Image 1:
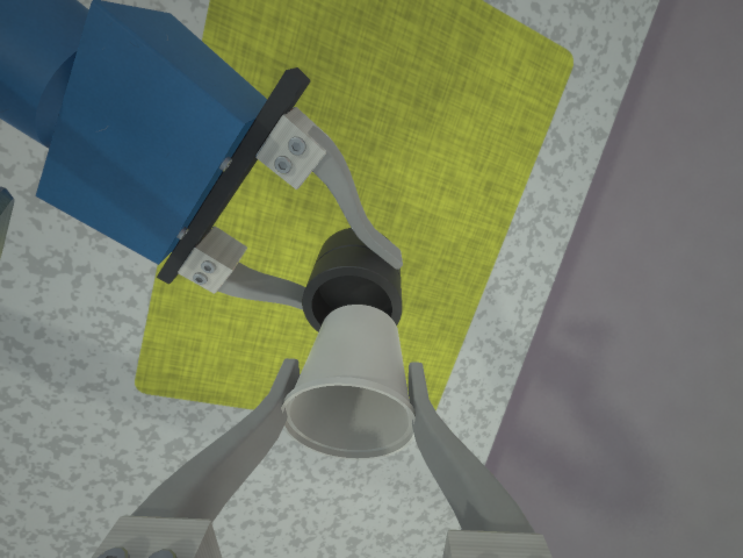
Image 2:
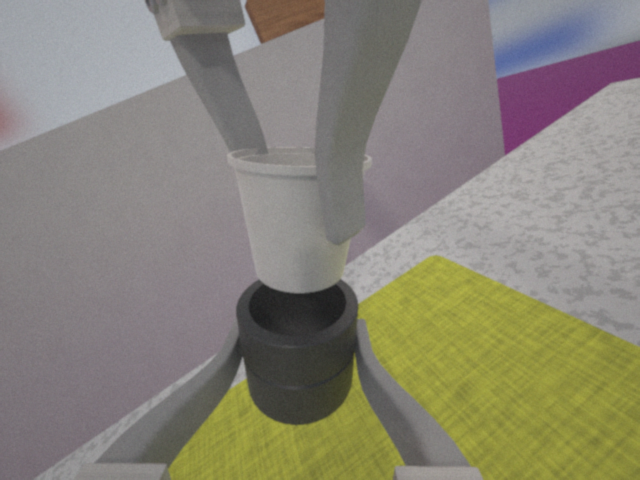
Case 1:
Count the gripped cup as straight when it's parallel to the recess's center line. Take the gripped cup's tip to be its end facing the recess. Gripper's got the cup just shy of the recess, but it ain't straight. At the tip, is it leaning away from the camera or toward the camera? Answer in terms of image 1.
Toward

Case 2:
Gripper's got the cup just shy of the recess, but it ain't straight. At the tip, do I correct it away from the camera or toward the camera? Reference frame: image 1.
Away

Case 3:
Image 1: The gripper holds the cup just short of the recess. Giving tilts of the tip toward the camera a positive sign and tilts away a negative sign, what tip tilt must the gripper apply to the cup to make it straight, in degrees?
-2°

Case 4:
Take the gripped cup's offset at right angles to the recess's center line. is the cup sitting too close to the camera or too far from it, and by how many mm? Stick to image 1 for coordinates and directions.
too far from the camera, 4.1 mm

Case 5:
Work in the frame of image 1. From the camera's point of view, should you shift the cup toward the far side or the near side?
The near side

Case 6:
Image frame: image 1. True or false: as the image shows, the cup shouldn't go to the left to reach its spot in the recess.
False

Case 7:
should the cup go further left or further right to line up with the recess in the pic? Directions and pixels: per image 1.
further left

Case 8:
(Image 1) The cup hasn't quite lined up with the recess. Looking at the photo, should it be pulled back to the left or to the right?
It should be pulled back to the left.
